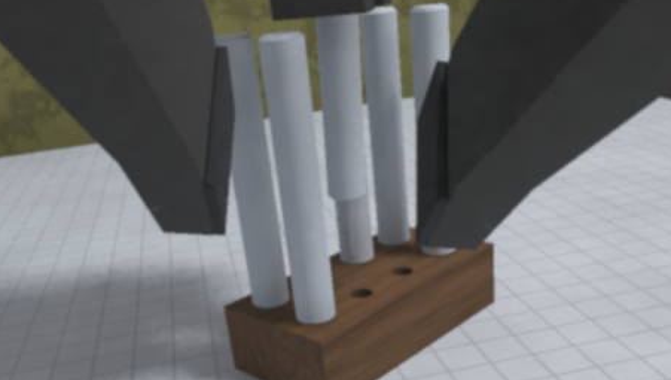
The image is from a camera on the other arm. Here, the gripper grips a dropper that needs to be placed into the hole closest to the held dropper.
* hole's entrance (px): [361, 293]
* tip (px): [350, 257]
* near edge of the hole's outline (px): [362, 298]
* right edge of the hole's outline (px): [373, 292]
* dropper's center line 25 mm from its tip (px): [345, 177]
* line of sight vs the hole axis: 66 degrees
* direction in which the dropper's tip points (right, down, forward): [0.06, 0.89, 0.44]
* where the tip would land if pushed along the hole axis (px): [353, 286]

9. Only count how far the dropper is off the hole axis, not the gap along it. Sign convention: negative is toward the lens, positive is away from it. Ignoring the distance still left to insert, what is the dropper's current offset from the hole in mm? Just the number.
6

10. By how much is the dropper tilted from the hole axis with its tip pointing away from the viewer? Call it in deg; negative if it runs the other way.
1

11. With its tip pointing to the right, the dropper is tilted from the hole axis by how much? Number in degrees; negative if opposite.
-2

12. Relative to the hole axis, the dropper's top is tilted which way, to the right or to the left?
right
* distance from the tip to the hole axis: 6 mm
